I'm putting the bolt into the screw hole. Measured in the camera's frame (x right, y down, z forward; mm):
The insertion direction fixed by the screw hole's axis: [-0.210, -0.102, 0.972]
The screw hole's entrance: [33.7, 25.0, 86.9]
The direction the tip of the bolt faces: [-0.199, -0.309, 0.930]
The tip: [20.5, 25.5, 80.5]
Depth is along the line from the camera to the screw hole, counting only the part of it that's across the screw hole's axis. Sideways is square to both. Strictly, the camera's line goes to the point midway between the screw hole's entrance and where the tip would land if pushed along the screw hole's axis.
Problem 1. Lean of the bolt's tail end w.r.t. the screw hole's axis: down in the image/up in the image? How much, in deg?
down, 10°
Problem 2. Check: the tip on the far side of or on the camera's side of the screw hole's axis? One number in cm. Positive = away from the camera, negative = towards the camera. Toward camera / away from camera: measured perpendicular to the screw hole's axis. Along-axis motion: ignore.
-1.13
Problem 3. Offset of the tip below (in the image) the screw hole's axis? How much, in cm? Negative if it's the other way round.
+0.87
